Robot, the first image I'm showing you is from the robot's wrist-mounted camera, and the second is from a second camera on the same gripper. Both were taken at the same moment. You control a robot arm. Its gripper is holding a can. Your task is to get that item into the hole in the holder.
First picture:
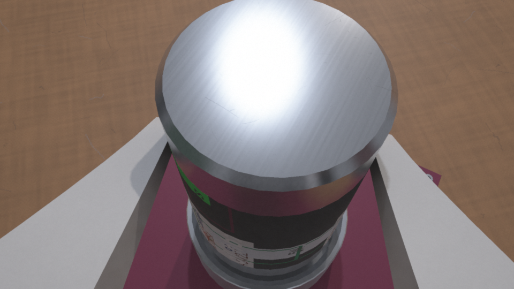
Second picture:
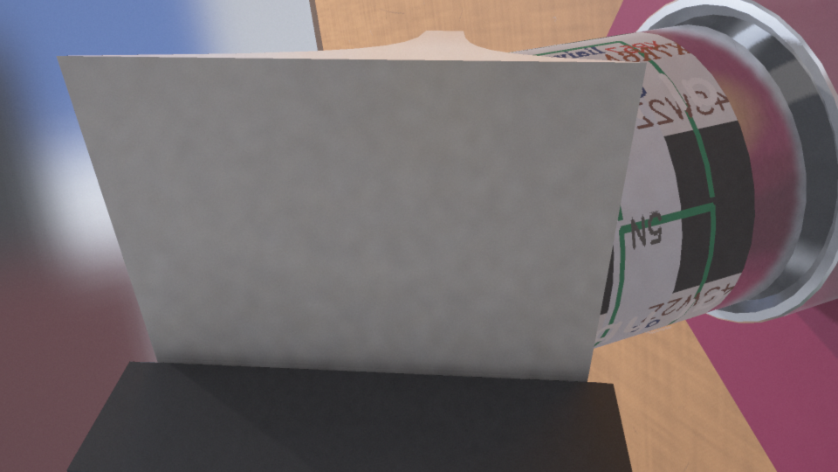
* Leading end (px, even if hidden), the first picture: x=266, y=206
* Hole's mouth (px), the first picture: x=267, y=207
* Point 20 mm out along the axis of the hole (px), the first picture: x=268, y=187
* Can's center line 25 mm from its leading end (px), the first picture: x=268, y=179
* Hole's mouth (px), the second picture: x=700, y=164
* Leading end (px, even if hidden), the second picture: x=694, y=167
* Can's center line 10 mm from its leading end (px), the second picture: x=651, y=177
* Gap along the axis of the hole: 1.5 mm
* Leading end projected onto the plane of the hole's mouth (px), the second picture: x=700, y=165
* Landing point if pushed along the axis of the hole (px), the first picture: x=266, y=207
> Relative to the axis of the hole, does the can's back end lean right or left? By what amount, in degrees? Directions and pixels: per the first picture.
0.0°
